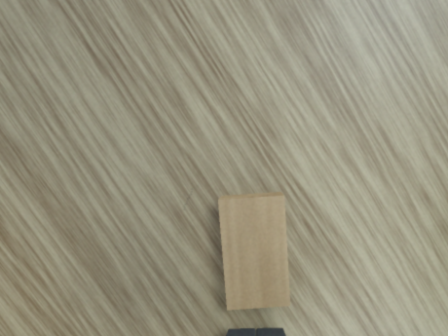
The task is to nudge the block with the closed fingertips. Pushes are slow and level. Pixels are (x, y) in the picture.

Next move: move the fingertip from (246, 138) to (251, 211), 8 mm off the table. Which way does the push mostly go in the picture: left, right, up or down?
down

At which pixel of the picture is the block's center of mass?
(255, 249)

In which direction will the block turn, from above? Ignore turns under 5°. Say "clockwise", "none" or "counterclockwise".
none
